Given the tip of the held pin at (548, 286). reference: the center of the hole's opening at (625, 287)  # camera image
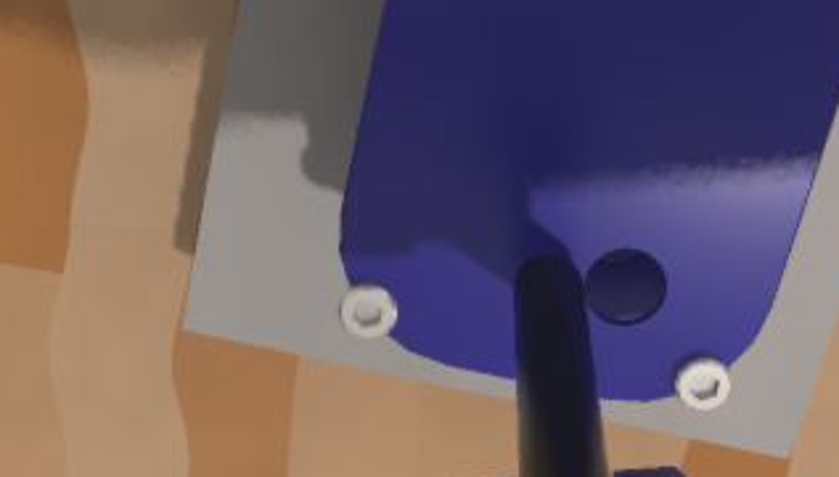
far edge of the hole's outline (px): (630, 325)
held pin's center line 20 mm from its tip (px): (554, 362)
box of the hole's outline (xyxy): [584, 248, 666, 325]
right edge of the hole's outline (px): (667, 281)
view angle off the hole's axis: 23 degrees
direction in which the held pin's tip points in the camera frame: [-0.01, -0.38, 0.93]
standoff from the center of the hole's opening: 0.0045 m
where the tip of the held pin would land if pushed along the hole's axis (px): (547, 271)
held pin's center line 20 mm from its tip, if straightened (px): (553, 360)
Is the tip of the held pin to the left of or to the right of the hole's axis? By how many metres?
0.0088 m left
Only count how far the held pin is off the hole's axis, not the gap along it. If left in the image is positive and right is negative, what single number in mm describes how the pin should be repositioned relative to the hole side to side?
-8.8 mm
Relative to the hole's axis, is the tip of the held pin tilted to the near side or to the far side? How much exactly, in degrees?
1 degree to the near side
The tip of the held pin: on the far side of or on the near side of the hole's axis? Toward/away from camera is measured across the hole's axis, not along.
near side
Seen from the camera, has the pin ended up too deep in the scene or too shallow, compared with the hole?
Too shallow
